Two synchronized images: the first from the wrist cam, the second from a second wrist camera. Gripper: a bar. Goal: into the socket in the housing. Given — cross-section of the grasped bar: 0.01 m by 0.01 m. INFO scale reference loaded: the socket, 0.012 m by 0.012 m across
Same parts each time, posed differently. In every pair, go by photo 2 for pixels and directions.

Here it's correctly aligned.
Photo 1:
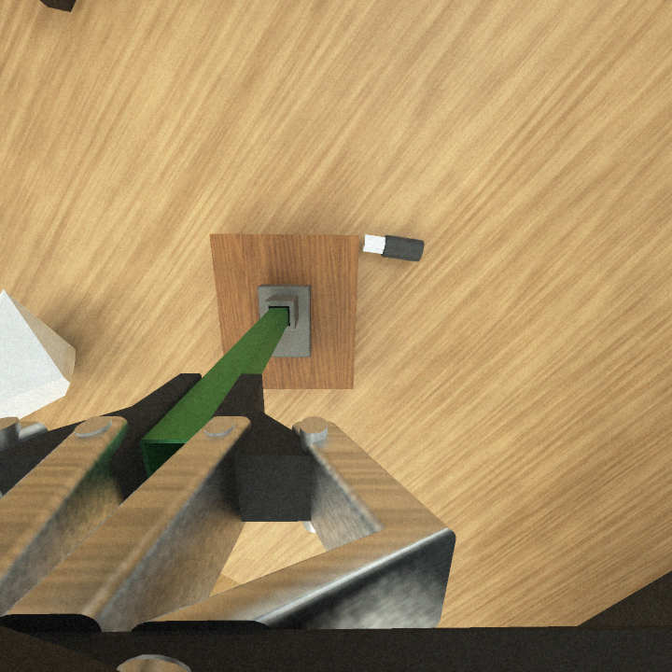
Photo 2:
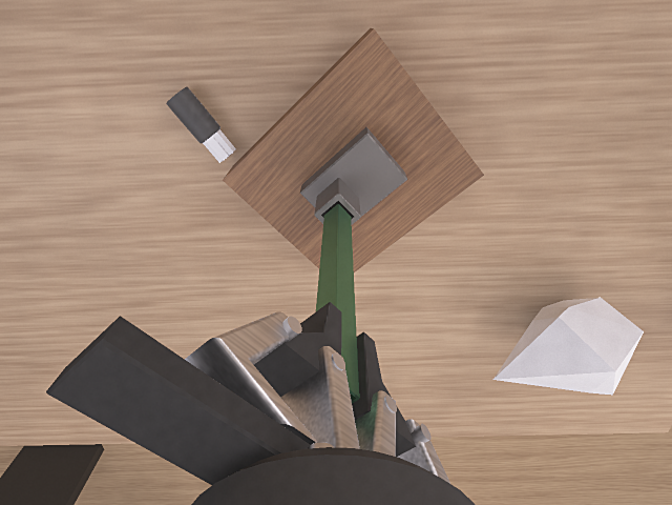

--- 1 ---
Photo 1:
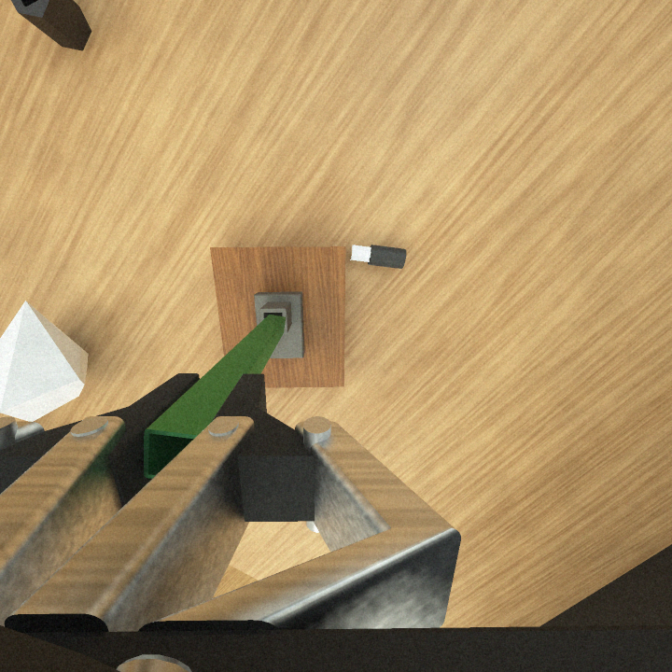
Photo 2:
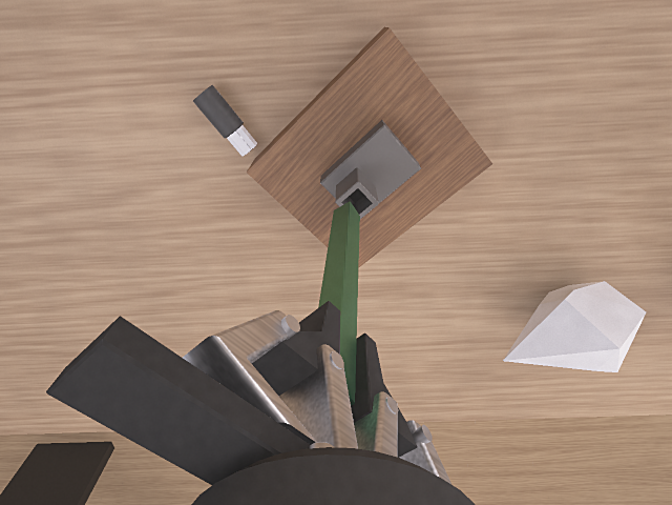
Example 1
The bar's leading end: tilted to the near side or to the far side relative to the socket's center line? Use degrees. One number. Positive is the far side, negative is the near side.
-1

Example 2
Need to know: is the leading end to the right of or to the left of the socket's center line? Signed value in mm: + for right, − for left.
-6
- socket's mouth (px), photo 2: [357, 202]
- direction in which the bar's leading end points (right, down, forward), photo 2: [0.05, -0.51, 0.86]
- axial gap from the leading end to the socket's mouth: 18 mm

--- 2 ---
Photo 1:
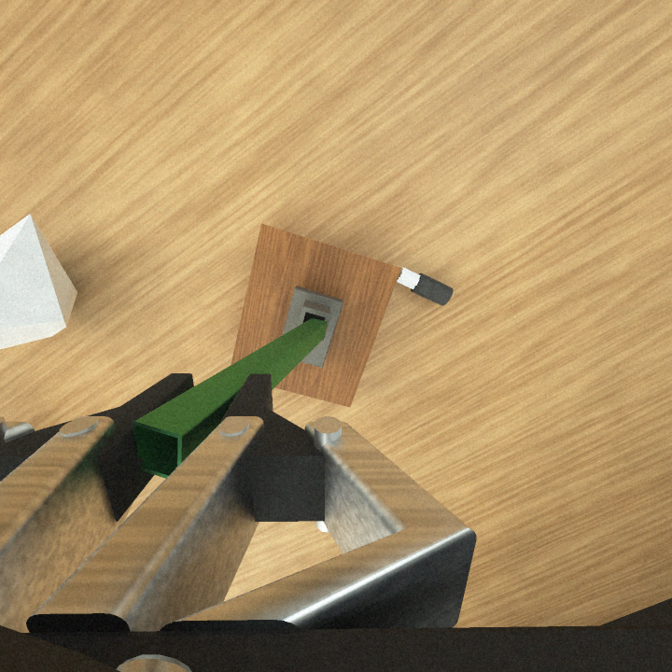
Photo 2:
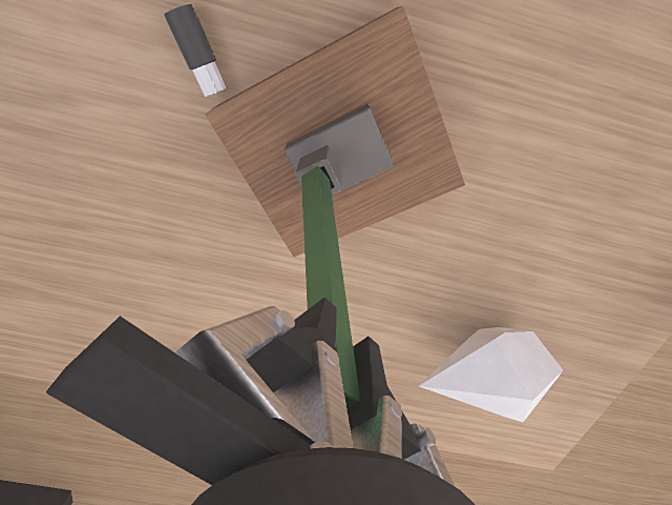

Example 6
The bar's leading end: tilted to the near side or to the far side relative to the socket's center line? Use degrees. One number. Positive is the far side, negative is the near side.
-11

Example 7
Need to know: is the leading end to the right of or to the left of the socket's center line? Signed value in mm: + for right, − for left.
-2
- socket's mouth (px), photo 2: [318, 181]
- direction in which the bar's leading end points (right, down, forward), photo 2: [-0.10, -0.67, 0.74]
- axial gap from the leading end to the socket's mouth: 4 mm

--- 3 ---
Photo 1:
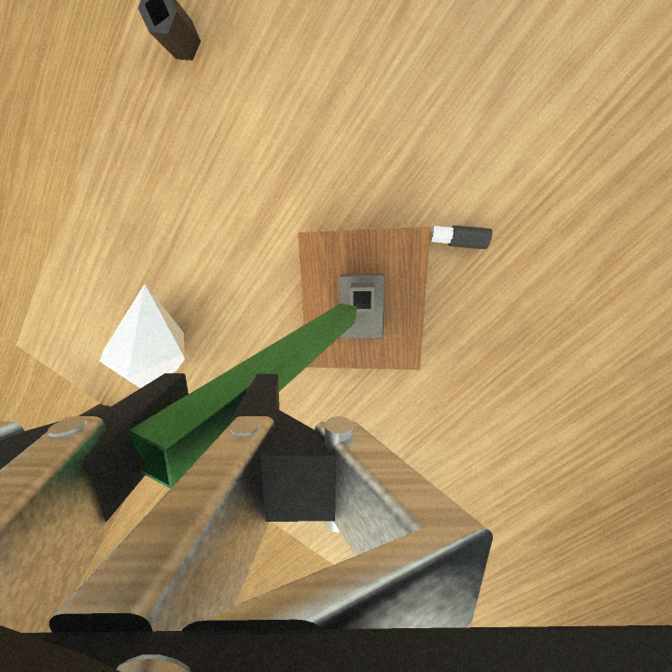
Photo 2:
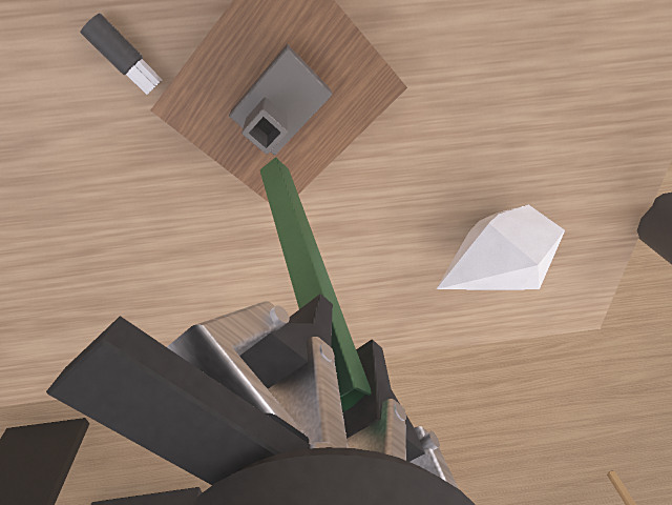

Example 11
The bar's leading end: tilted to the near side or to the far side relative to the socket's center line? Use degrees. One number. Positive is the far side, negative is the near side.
-8

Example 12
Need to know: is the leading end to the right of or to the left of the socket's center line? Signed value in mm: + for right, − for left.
+7
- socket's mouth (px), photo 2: [264, 132]
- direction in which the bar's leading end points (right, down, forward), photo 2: [-0.29, -0.69, 0.67]
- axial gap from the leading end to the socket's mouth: 37 mm
